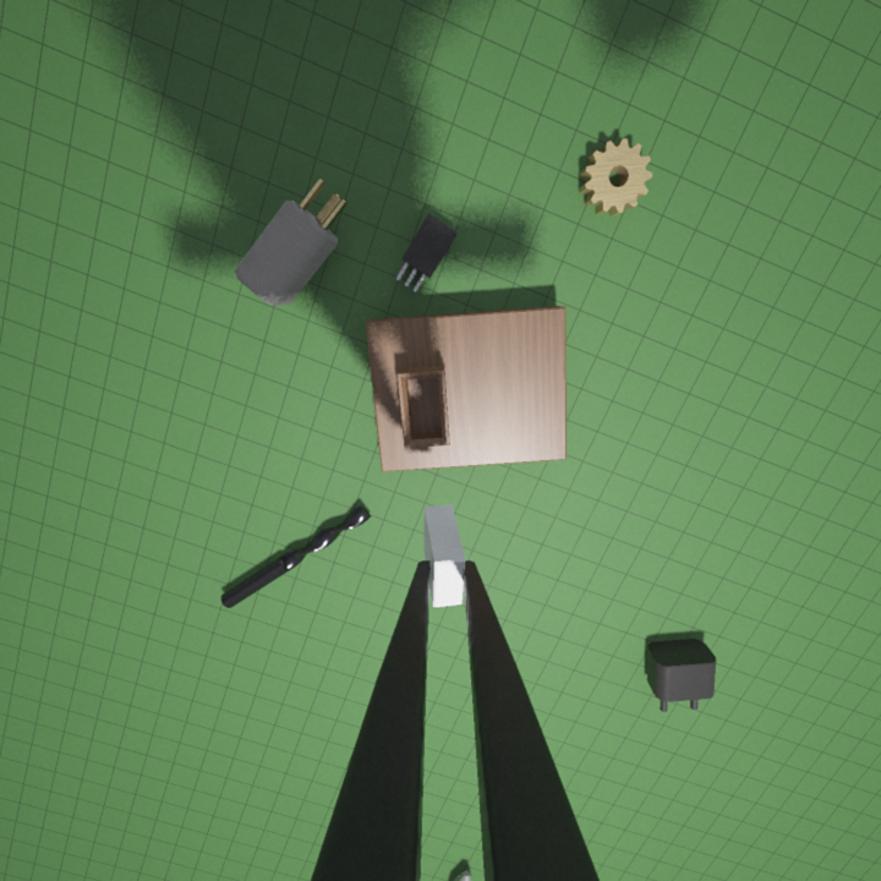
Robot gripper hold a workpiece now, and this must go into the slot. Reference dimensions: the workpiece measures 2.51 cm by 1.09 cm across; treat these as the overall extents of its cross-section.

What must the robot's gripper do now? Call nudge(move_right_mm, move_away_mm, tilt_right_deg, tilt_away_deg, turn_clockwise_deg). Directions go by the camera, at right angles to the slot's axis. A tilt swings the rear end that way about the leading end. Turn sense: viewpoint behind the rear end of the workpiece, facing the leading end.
nudge(-8.7, -37.6, -10, -19, -4)
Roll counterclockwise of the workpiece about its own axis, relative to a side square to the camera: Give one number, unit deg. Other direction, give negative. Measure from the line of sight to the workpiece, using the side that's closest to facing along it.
-10
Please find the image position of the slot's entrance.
(424, 410)
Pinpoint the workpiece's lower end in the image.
(437, 527)
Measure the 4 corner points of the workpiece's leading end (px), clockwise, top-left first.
(425, 507), (449, 504), (447, 546), (425, 548)
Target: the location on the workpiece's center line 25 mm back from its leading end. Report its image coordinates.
(447, 576)
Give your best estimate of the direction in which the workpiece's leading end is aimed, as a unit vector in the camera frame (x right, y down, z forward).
[-0.15, -0.58, 0.80]
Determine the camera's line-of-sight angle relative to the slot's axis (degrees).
13°
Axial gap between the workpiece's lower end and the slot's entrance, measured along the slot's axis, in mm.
Hard to tell when looking along the axis: roughly 32 to 57 mm. A side view would settle it.
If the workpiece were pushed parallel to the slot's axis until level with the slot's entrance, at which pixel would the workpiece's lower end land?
(437, 485)
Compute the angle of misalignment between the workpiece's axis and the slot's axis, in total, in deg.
22°
